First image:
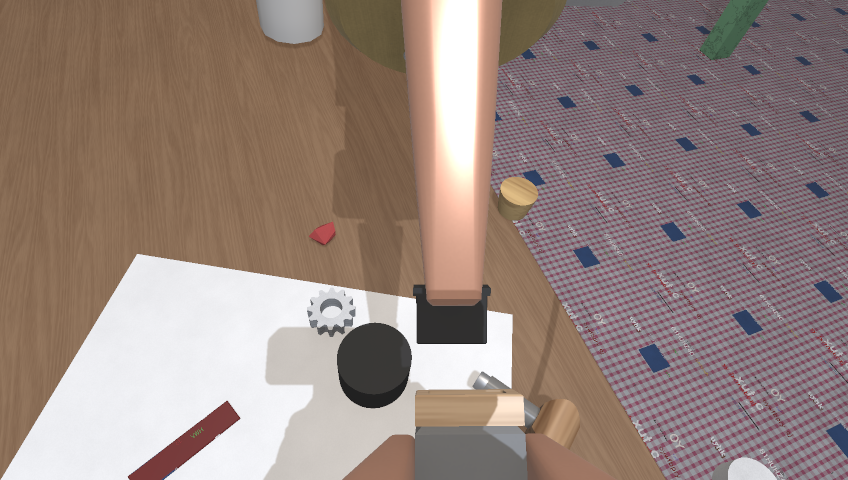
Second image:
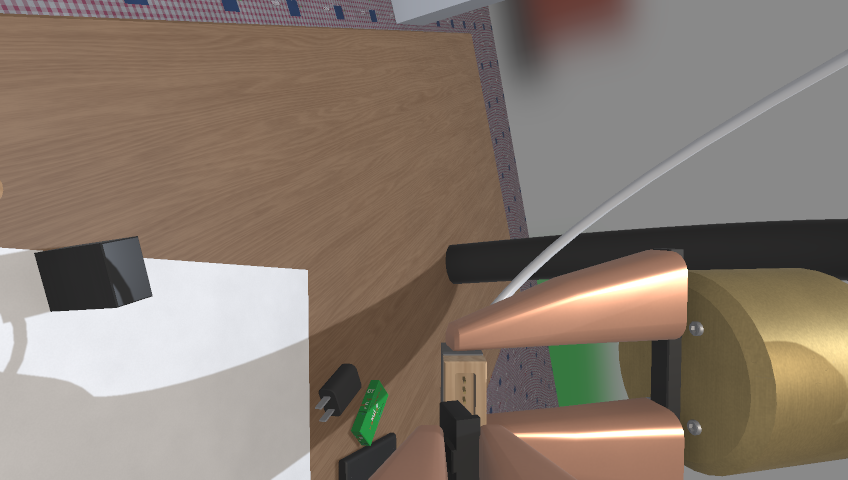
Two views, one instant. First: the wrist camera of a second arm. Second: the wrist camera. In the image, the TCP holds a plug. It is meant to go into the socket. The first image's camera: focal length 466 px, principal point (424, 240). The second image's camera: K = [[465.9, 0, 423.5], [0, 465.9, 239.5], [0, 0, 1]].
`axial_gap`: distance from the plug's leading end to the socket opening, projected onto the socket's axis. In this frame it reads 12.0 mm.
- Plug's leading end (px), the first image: (451, 341)
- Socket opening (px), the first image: (466, 391)
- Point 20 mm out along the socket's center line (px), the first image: (464, 308)
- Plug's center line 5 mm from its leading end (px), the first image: (451, 322)
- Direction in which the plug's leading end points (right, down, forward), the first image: [0.00, 1.00, 0.06]
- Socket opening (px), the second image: (465, 404)
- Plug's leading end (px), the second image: (448, 434)
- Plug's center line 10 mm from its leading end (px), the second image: (462, 451)
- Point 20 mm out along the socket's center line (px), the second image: (472, 435)
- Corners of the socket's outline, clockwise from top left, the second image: (455, 372), (475, 373), (475, 436), (454, 436)
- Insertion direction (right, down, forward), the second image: [0.00, -0.03, 1.00]
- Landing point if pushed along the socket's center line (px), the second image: (446, 415)
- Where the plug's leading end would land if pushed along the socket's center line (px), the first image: (452, 389)

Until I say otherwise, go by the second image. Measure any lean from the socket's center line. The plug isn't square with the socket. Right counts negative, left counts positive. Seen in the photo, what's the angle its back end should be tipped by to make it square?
15°

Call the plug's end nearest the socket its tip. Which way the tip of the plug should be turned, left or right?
It should be turned to the right.

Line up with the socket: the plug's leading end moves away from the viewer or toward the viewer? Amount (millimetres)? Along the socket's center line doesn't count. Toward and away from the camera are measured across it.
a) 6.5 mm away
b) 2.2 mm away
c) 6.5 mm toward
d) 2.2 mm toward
d

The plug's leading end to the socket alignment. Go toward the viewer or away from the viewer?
Toward

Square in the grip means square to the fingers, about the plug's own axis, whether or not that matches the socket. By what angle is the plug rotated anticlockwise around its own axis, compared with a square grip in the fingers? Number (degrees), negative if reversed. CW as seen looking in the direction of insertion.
0
